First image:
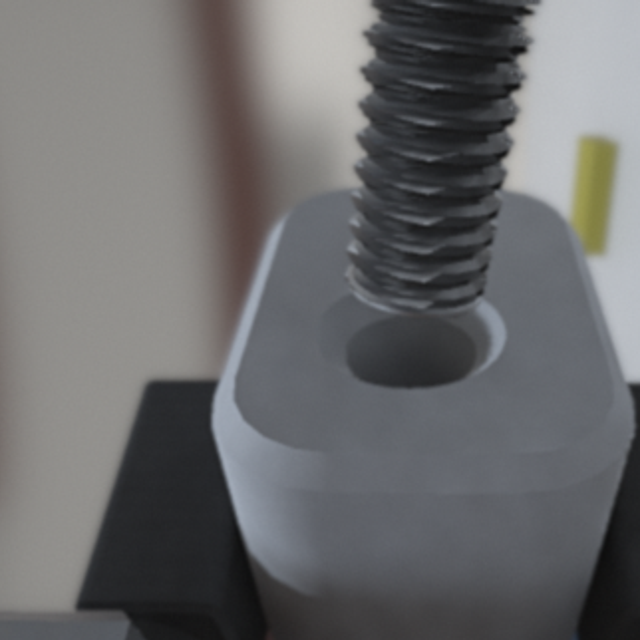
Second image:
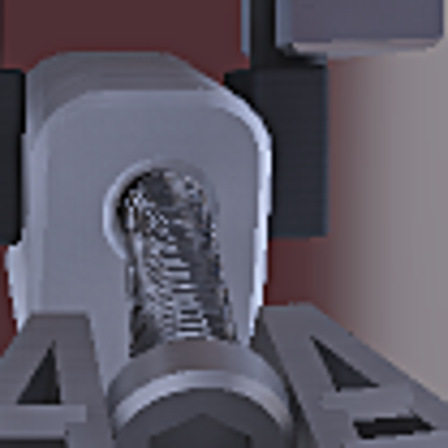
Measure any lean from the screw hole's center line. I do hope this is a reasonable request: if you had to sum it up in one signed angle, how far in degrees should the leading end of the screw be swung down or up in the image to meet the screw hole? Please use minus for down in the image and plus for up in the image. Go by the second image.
-5°

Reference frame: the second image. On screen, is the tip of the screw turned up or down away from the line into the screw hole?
up

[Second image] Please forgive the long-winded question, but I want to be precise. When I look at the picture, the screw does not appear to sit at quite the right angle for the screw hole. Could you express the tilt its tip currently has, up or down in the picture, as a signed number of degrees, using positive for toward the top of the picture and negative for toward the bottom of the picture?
+5°

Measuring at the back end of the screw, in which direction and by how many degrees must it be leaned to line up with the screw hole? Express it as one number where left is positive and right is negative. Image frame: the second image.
-7°

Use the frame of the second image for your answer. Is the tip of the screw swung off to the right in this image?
Yes.

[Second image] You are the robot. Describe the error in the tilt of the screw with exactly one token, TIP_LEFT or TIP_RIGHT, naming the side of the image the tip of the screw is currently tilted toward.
TIP_RIGHT

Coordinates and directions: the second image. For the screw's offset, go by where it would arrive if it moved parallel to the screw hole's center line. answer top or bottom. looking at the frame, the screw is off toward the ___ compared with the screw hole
top

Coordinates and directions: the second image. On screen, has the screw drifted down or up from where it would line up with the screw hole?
Up
